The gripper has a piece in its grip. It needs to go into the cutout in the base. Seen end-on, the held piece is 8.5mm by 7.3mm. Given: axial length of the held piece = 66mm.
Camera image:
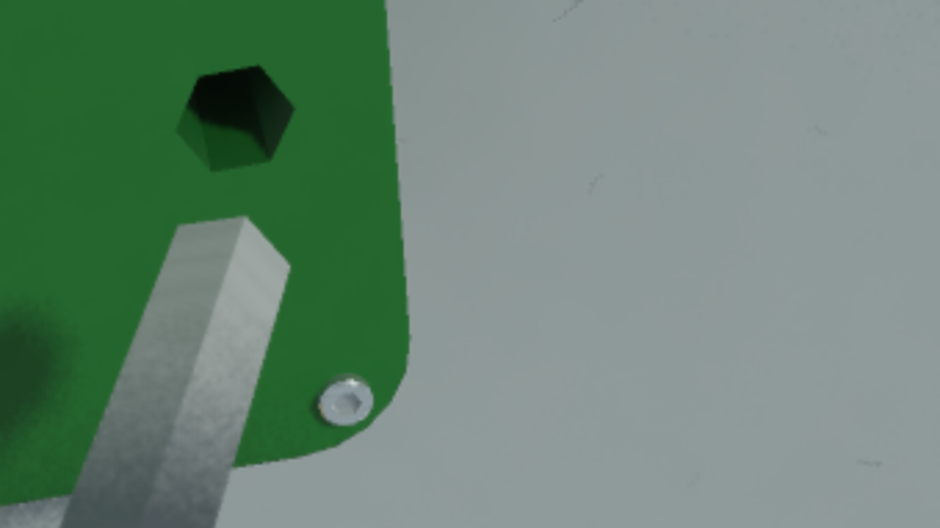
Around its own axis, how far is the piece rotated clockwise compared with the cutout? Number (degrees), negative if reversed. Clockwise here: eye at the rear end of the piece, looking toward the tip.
-4
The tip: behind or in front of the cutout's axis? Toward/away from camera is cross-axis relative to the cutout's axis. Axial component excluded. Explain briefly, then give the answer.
Tip at (223, 274), cutout at (235, 119)
Gap along the axis ≈ 24.4 mm
Pushed straight in, it lands at (189, 110)
Its miss has a component of 21.0 px toward the viewer
Scale that way ≈ 12.88 px/mm
Offset = 21.0 / 12.88 = 1.6 mm
Answer: In front
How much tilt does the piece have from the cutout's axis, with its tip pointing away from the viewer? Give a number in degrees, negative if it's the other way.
+5
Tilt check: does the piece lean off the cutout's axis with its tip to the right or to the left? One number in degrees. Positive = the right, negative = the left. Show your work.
Tip at (223, 274)
20 mm back along its center line: (165, 443)
If it were straight, that would be at (260, 452)
The difference has a component of 90.2 px to the left
At about 18.42 px/mm, that's 90.2 / 18.42 = 4.9 mm
Its rear end leans asin(4.9 / 20) = 14° that way, so its tip points to the right
Answer: +14
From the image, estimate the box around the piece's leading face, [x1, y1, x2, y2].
[160, 217, 287, 329]
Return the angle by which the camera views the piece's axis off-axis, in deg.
29 degrees
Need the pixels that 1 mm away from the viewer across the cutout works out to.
12.8
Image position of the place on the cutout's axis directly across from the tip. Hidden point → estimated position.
(276, 284)
